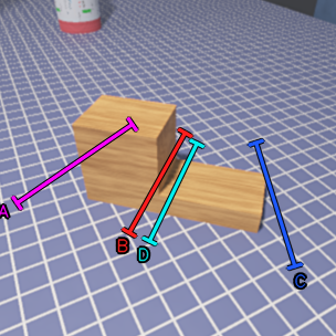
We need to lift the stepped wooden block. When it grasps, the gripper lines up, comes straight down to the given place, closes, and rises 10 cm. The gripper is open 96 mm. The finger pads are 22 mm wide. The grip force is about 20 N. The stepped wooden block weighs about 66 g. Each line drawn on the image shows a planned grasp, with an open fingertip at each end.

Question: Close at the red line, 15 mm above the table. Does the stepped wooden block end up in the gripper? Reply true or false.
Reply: true
